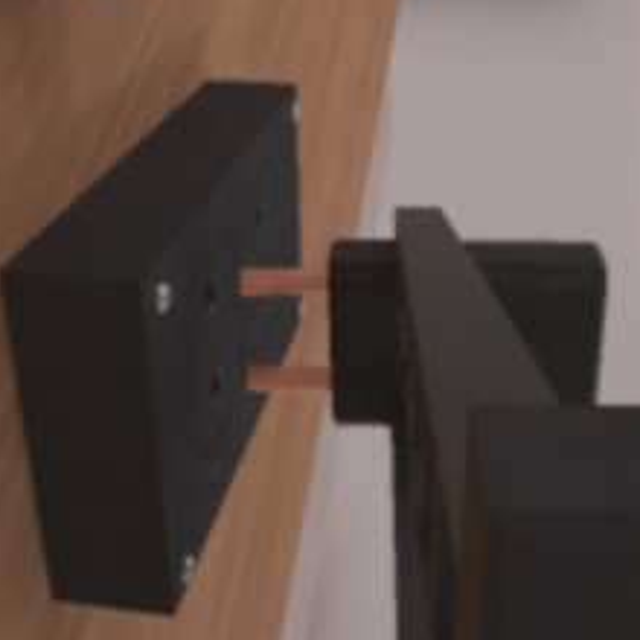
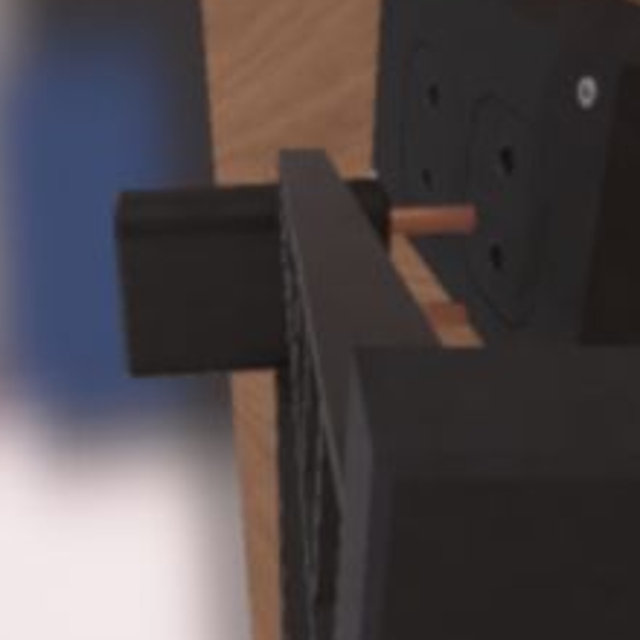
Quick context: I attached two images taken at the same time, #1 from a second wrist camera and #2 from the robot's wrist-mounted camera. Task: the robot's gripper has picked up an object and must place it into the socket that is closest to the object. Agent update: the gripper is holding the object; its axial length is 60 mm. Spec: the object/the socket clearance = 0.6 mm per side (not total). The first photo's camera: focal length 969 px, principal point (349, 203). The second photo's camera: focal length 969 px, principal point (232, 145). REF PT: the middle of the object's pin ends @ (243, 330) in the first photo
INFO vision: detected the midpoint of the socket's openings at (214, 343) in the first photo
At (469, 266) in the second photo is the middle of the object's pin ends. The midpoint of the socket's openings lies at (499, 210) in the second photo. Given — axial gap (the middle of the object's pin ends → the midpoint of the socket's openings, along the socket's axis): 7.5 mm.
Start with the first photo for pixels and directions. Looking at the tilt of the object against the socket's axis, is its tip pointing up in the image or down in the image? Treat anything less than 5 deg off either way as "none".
none
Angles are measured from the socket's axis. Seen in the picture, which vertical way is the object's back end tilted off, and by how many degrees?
Up, 4°
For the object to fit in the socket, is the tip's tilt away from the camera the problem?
No
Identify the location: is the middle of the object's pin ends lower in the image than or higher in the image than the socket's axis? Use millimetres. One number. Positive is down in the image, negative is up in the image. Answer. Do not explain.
-3
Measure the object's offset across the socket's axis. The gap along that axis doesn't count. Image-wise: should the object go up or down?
Down
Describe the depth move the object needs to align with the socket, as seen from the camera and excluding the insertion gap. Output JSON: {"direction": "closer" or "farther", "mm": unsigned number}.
{"direction": "farther", "mm": 9}
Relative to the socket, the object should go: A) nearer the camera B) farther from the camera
B
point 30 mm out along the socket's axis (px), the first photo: (376, 357)
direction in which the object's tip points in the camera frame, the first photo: [-1.00, -0.01, 0.08]
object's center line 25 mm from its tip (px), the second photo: (326, 274)
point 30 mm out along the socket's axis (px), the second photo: (335, 223)
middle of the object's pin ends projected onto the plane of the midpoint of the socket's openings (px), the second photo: (510, 262)
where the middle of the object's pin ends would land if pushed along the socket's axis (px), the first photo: (201, 327)
